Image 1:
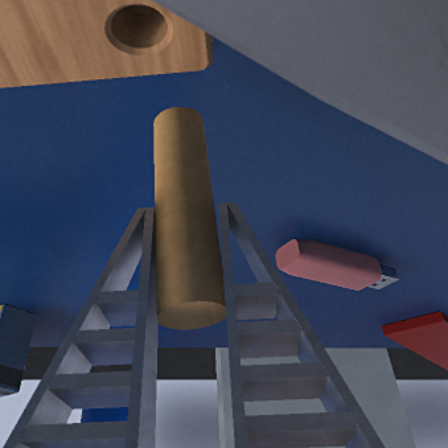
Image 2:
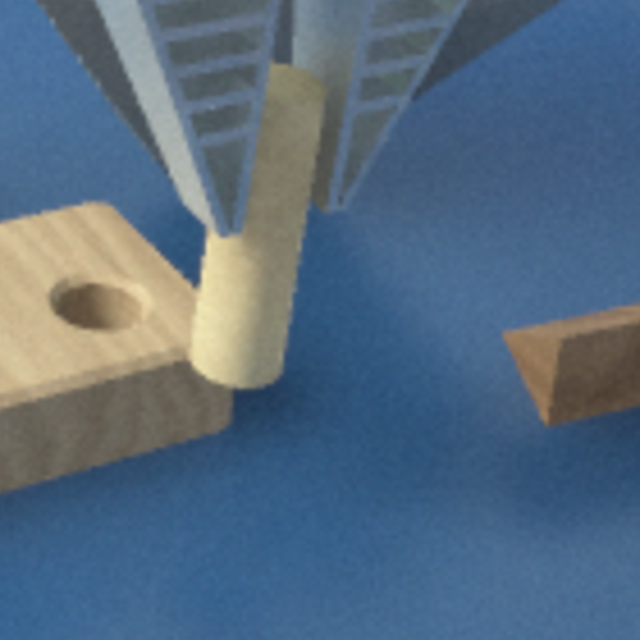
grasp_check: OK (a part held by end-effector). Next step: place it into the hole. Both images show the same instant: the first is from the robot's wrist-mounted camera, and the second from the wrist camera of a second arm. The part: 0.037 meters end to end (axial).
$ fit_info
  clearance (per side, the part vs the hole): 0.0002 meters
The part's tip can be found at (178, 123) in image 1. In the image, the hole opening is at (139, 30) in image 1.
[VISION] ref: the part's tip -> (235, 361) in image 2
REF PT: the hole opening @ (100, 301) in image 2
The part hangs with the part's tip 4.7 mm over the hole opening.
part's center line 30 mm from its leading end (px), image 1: (189, 267)
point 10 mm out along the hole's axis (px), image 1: (134, 66)
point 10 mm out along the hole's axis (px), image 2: (105, 234)
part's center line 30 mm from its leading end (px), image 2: (270, 138)
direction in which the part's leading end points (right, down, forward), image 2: [-0.09, 0.94, 0.33]
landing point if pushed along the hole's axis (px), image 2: (232, 394)
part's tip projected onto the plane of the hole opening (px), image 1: (178, 106)

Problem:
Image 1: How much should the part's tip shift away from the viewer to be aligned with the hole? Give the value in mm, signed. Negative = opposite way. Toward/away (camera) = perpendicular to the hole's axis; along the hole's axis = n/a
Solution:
-22.3

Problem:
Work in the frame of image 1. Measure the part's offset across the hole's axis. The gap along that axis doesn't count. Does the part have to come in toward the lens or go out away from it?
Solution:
in

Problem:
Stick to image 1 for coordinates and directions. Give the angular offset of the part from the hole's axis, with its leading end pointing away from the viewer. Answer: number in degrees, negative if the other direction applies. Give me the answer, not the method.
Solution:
1

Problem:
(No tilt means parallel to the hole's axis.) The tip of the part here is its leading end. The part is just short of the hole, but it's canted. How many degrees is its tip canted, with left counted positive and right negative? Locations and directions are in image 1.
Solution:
+4°

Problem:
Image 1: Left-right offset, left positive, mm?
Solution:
-9.2 mm

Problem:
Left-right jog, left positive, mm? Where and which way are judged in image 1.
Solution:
9.2 mm
